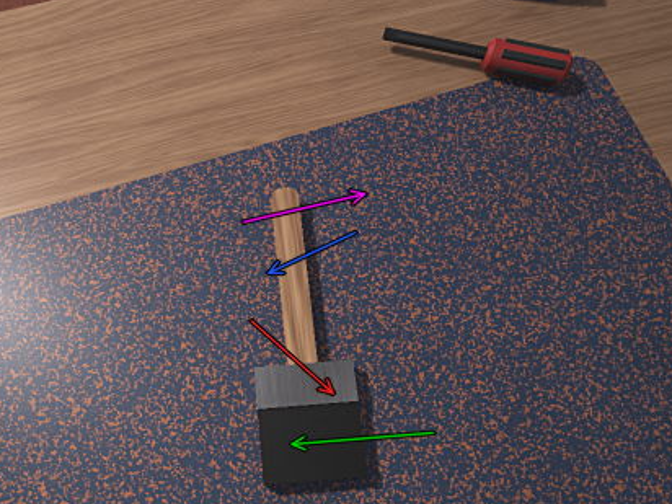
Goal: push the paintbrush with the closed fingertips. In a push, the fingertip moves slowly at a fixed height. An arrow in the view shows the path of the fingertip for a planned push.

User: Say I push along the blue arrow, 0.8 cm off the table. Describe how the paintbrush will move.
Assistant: It slides, and turns counterclockwise by about 15° (seen from above).
